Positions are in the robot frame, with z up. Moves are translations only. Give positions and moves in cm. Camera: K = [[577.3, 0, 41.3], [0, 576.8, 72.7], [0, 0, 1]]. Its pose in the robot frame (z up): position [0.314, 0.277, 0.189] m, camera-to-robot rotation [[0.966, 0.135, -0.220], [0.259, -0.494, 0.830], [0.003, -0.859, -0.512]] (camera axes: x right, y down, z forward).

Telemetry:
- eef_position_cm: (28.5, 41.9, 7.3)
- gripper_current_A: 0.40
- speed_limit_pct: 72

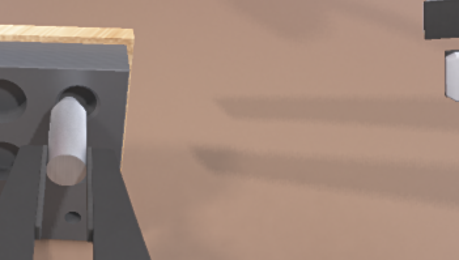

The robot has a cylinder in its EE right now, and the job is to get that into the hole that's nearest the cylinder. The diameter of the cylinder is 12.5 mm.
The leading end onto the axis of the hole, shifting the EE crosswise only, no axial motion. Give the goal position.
(28.8, 42.0, 7.3)
